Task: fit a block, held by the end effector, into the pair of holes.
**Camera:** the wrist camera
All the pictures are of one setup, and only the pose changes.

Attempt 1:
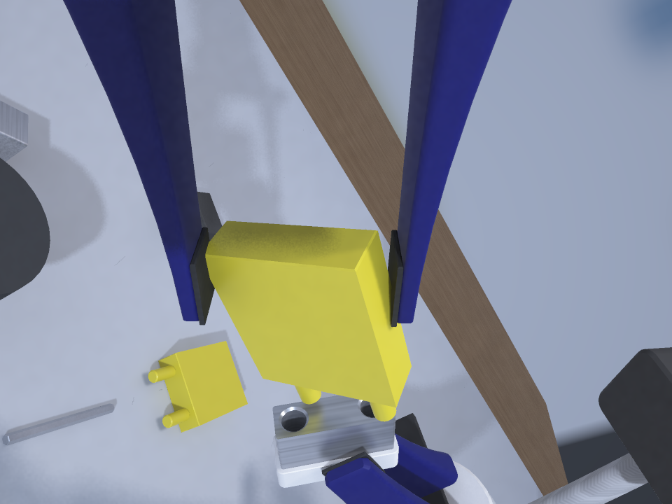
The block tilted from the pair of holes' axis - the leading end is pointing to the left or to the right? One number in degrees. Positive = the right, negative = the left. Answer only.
12
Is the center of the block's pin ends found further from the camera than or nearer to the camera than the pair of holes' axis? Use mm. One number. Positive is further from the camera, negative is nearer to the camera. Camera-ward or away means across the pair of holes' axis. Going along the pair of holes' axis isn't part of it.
-0.9
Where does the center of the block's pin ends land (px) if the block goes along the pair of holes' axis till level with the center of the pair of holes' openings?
(347, 414)

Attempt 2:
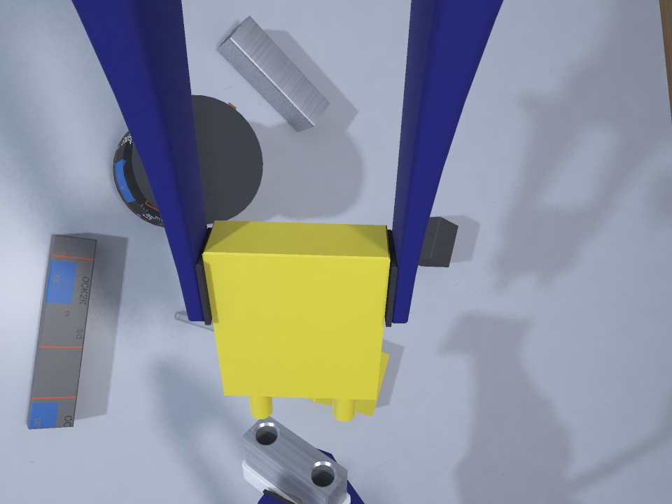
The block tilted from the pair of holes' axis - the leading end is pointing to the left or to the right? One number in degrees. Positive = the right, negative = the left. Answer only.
0
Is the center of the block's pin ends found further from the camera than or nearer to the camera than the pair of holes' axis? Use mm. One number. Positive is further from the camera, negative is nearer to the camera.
-3.5
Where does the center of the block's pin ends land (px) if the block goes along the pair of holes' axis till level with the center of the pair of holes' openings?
(304, 462)

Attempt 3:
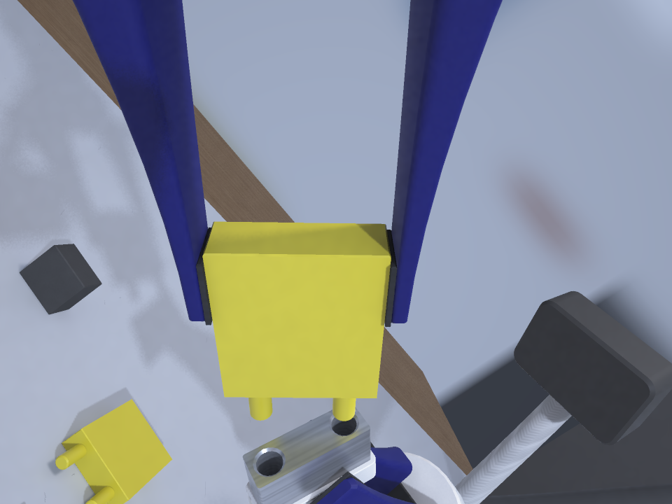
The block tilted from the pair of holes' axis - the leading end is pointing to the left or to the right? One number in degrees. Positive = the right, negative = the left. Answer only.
-4
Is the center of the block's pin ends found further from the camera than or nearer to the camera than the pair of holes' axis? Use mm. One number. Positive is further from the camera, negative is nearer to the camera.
7.5
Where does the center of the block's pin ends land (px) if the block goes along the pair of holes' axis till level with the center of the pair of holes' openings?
(303, 420)

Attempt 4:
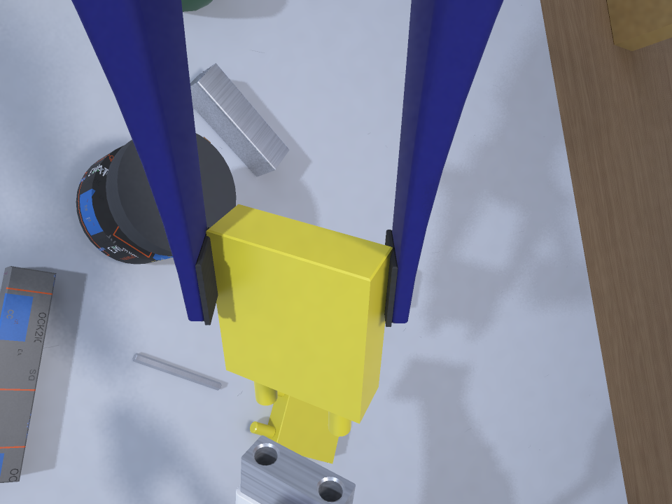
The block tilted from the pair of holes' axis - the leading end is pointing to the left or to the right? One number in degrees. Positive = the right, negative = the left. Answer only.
4
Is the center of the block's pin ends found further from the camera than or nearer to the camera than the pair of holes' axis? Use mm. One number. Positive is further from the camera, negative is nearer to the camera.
0.1
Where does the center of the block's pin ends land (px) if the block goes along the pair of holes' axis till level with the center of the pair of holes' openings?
(296, 470)

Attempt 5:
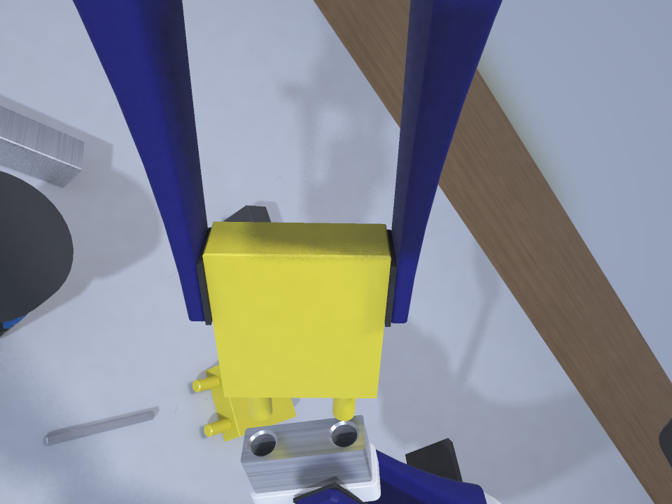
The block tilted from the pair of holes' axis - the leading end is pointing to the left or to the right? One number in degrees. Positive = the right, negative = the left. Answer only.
-10
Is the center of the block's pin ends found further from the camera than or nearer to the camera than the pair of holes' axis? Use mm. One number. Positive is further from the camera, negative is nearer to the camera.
5.2
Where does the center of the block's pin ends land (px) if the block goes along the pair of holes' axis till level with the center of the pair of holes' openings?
(305, 422)

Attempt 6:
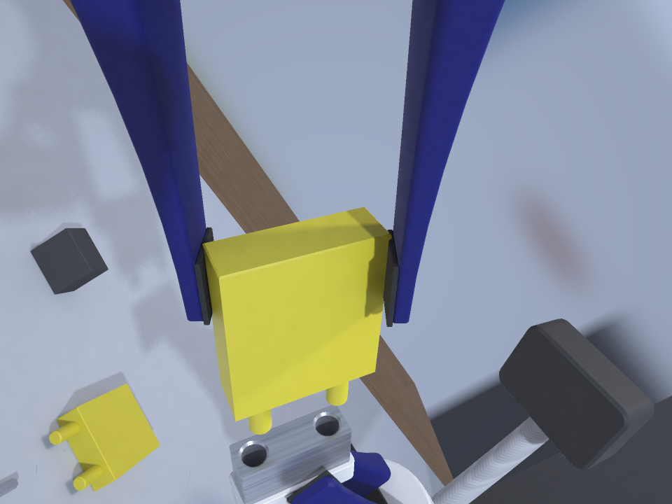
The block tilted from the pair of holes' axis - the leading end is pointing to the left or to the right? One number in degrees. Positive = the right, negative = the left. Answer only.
-1
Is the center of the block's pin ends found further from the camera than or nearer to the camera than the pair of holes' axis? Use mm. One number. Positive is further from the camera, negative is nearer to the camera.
1.1
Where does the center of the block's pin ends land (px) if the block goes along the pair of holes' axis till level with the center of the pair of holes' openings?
(300, 434)
